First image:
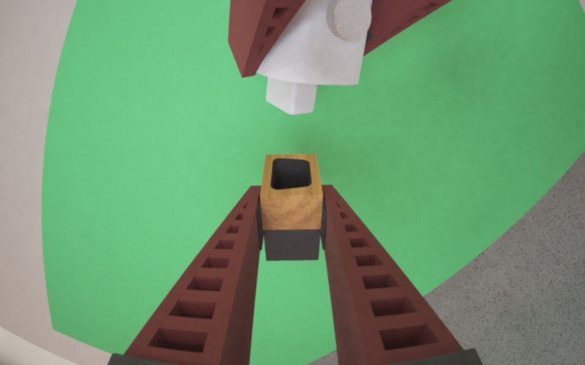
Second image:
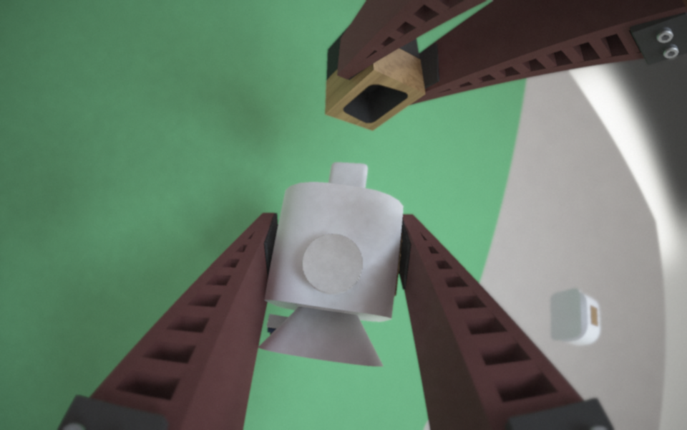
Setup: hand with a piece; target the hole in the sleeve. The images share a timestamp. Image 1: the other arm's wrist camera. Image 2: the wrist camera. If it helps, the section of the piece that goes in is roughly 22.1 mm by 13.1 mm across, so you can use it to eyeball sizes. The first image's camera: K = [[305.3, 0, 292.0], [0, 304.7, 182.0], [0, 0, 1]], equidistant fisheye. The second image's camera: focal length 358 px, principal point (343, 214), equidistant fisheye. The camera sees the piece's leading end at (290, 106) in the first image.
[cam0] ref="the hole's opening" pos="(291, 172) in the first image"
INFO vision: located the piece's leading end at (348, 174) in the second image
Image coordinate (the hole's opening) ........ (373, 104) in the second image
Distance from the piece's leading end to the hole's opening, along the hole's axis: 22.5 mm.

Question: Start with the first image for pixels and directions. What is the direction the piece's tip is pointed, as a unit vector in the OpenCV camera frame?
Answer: [-0.12, 0.86, 0.49]
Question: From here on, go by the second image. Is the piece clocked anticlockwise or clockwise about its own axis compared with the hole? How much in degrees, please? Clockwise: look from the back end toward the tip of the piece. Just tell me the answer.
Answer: 31 degrees anticlockwise
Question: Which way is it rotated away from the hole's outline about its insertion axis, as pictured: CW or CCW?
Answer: CCW
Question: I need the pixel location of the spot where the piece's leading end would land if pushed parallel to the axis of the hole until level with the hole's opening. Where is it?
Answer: (348, 124)
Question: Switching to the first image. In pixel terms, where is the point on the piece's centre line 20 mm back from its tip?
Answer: (295, 60)
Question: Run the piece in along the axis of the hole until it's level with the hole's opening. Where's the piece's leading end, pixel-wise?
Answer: (290, 153)
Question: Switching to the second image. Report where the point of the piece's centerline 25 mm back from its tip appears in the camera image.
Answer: (339, 238)
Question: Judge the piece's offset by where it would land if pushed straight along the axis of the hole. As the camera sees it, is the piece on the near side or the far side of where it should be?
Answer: the far side
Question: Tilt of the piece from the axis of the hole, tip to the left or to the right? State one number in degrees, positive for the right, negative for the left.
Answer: 8
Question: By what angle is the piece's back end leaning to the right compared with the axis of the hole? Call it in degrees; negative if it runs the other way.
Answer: -8
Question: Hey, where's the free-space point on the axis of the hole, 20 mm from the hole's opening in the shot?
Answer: (375, 151)
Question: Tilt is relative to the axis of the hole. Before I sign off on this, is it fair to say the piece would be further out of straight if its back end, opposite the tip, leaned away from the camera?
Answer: No
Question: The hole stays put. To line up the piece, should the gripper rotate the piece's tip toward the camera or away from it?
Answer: Rotate the tip 2° toward the camera.
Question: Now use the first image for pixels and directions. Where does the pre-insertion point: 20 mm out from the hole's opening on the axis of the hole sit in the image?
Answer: (290, 127)
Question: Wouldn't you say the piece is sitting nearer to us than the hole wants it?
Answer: No
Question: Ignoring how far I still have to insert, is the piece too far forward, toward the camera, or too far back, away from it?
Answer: It's too far back.
